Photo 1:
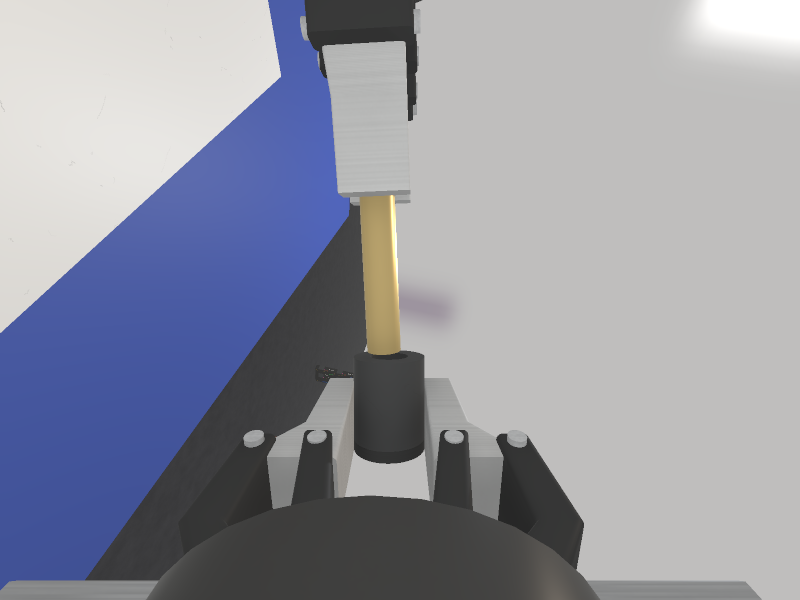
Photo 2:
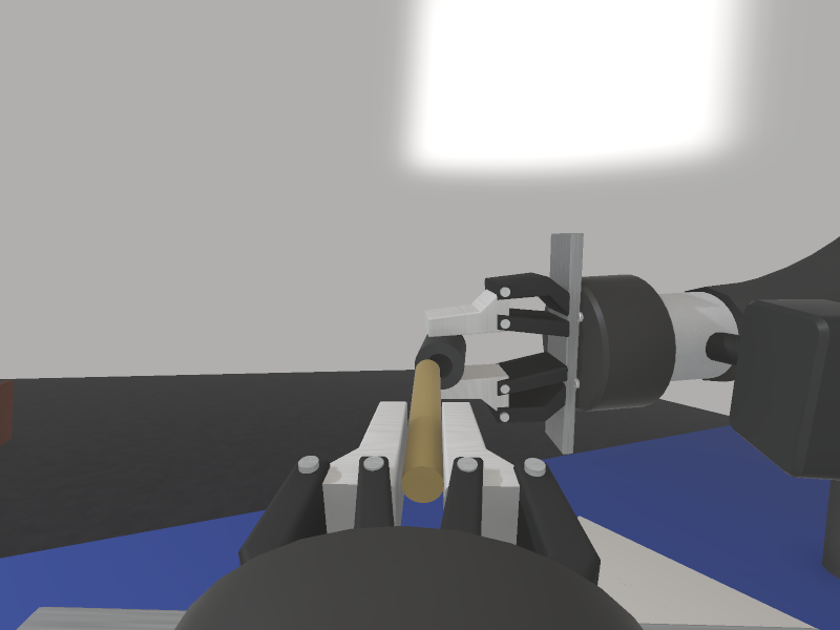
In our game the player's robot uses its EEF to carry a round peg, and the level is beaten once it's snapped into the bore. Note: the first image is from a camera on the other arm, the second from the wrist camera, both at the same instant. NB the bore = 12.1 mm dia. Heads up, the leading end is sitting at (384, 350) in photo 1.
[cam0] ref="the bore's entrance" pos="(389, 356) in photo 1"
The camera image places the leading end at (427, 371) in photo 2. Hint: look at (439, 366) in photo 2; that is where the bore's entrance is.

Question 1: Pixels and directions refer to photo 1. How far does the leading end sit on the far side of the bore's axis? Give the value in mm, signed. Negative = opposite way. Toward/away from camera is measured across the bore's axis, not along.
5

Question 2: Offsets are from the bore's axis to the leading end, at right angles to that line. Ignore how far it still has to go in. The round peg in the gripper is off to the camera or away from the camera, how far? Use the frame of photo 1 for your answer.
Away from the camera, 5 mm.

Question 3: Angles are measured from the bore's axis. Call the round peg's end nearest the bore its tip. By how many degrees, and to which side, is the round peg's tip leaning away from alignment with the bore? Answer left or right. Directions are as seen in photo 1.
2 degrees, right

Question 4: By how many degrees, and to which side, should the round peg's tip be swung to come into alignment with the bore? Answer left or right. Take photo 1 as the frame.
2 degrees, left

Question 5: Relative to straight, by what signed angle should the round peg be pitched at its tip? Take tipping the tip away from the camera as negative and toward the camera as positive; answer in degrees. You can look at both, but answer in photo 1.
+6°

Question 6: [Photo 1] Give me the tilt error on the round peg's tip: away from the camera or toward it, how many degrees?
Away from the camera, 6°

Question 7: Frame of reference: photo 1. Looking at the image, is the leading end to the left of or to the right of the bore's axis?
Left

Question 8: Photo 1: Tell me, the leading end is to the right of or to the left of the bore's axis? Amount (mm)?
Left, 2 mm

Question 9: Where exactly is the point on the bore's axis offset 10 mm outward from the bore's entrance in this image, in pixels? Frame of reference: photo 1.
(389, 325)

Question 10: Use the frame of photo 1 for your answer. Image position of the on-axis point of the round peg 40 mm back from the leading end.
(378, 228)

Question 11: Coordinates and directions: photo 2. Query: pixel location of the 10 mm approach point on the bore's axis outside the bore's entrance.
(436, 374)

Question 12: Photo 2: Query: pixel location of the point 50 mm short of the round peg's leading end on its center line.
(424, 432)

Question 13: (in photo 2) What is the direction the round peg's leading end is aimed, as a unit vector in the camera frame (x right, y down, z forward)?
[0.04, -0.25, 0.97]

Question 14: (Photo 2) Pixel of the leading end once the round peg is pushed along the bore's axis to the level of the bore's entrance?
(427, 370)

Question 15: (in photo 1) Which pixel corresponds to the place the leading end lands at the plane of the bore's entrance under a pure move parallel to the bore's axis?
(384, 353)

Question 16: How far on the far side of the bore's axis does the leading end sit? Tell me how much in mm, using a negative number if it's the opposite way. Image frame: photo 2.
3

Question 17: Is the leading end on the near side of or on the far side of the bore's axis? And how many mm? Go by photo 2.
Far side, 3 mm

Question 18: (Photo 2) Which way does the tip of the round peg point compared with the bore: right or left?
Left

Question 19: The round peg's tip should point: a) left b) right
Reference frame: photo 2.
b
